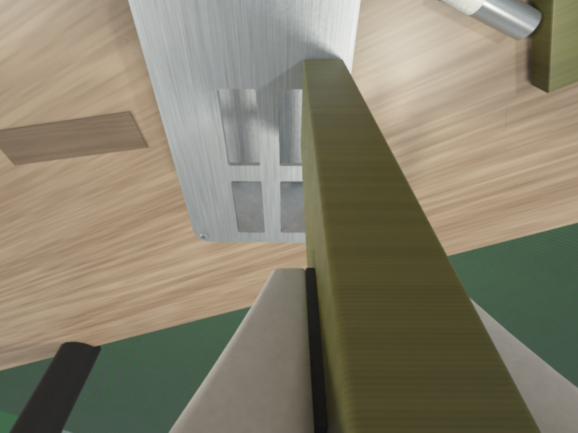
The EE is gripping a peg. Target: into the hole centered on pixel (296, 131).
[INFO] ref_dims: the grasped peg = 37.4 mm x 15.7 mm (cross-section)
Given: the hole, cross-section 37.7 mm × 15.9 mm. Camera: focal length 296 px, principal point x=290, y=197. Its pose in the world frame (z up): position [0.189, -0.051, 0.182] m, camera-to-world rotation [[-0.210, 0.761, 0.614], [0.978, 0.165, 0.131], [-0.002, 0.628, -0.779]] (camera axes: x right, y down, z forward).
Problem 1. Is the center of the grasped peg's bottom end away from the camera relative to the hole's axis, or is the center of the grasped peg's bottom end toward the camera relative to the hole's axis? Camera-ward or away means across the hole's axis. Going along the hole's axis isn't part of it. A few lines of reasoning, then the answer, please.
Tip at x=320, y=106, hole at x=296, y=131
Gap along the axis ≈ 1.8 mm
Pushed straight in, it lands at x=319, y=104
Its miss has a component of 23.2 px toward the camera
Scale that way ≈ 2.13 px/mm
Offset = 23.2 / 2.13 = 10.9 mm
Answer: toward
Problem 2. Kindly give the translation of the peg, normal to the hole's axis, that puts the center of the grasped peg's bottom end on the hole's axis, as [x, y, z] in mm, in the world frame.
[14.2, -7.2, 0.0]
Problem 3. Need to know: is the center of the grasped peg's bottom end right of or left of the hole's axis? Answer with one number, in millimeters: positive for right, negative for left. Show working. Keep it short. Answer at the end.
Tip at x=320, y=106, hole at x=296, y=131
Gap along the axis ≈ 1.8 mm
Pushed straight in, it lands at x=319, y=104
Its miss has a component of 26.2 px right
Scale that way ≈ 2.27 px/mm
Offset = 26.2 / 2.27 = 11.5 mm
Answer: +11.5
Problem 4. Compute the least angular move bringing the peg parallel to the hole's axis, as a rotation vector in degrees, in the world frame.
[0, 0, 0]
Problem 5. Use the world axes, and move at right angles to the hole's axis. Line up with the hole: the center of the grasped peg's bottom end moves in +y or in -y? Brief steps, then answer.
Move right ≈ -11.6 mm, along [-0.34, 0.94, 0.00]
Move away from the camera ≈ 10.9 mm, along [0.94, 0.34, 0.00]
y: -11.6 × 0.94 + 10.9 × 0.34 = -7.2 mm
Answer: -y
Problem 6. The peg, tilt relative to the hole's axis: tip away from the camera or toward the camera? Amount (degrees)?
0°
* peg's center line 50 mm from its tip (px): x=333, y=171
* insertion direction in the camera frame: [0.00, -0.63, 0.78]
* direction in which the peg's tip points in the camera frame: [0.00, -0.62, 0.78]
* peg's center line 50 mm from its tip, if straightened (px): x=333, y=172
